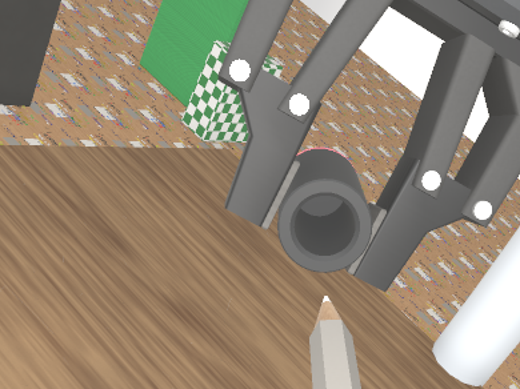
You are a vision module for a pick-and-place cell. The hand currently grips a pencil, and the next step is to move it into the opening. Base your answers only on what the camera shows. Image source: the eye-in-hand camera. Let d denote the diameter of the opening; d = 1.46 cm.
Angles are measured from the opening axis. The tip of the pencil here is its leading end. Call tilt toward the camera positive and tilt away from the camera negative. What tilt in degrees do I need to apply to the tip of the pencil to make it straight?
-4°

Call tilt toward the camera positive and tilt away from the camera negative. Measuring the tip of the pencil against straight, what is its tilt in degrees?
+4°

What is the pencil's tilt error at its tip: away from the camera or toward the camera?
The tip is off by 4° toward the camera.

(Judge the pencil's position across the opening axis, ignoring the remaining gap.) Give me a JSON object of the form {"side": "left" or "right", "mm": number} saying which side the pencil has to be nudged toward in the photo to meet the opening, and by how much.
{"side": "right", "mm": 1.9}

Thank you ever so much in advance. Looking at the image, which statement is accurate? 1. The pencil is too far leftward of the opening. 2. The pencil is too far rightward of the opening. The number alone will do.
1

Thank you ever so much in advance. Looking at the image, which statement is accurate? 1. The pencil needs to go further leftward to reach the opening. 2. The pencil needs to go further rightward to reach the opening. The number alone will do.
2

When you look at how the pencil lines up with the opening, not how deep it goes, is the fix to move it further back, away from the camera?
No
